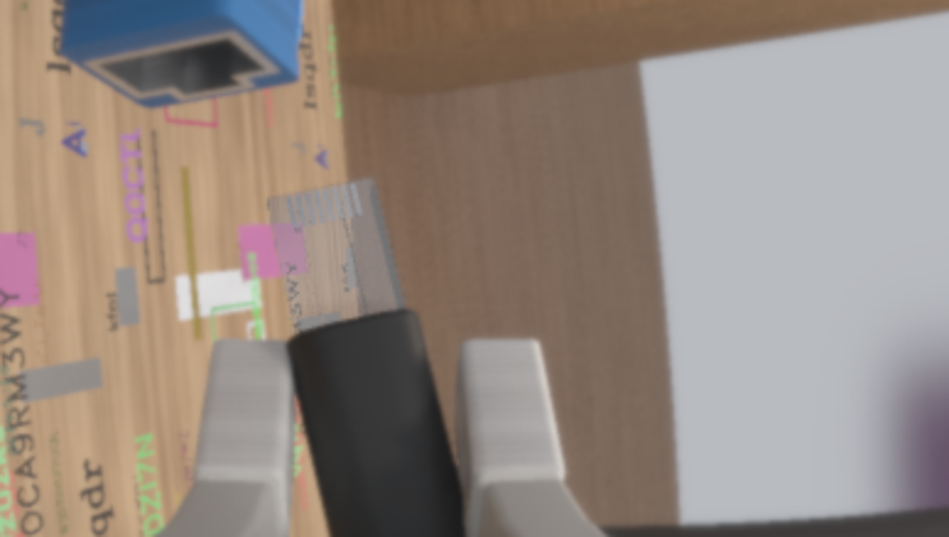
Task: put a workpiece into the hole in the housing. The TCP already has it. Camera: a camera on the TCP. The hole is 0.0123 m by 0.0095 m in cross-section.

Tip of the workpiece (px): (319, 195)
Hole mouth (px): (182, 66)
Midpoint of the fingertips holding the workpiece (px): (375, 381)
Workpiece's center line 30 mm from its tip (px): (383, 465)
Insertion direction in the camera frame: [-0.05, -0.93, 0.36]
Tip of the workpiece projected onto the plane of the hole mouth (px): (318, 168)

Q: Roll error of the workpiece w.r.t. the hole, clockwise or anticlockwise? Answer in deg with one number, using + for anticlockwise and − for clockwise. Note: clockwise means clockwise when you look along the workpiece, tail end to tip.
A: -22

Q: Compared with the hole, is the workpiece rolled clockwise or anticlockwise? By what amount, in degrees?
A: Clockwise, 22°

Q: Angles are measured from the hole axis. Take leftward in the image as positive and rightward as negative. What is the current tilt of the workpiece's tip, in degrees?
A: 10°

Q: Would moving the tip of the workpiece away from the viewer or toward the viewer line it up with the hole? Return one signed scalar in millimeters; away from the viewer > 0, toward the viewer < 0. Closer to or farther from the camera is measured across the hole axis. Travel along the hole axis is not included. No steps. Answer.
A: -29.1

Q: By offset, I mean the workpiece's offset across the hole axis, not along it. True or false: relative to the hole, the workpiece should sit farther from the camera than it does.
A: False
